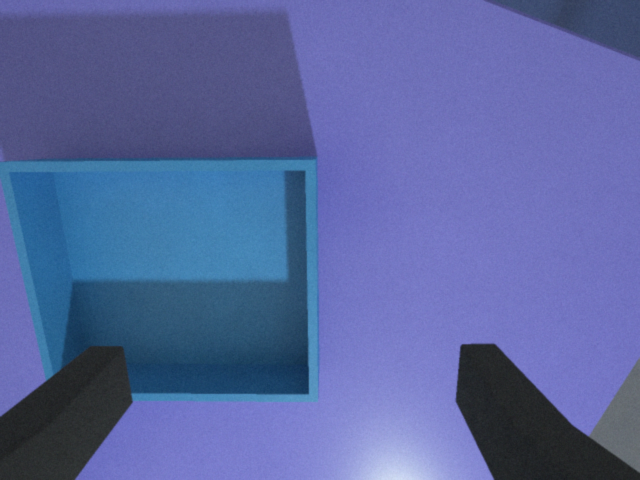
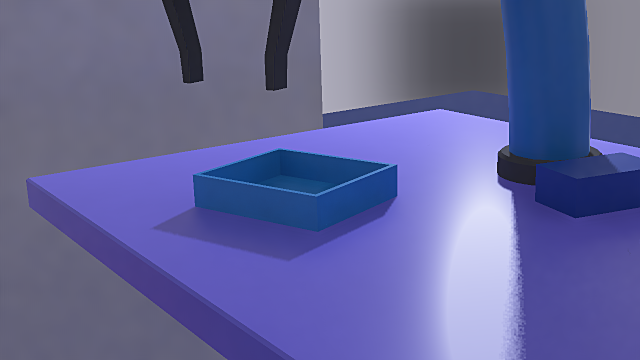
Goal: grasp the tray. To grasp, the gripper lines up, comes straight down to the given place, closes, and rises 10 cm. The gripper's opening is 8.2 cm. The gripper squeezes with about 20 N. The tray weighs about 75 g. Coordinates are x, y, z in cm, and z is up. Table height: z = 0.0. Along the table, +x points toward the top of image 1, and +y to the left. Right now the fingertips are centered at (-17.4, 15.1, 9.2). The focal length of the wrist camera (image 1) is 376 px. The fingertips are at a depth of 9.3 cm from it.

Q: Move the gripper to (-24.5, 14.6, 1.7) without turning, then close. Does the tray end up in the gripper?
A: No

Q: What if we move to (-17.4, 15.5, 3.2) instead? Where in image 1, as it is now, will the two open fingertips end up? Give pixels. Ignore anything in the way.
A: (194, 286) and (397, 284)

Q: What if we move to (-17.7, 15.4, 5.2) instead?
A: (178, 314) and (409, 313)

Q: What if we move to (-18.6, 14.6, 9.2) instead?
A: (152, 416) and (471, 416)

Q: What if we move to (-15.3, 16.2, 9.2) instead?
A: (71, 296) and (419, 293)

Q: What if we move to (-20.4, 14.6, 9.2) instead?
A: (161, 471) and (466, 472)

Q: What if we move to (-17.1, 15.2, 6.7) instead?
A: (163, 318) and (427, 316)

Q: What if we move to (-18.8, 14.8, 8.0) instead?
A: (166, 390) and (449, 389)
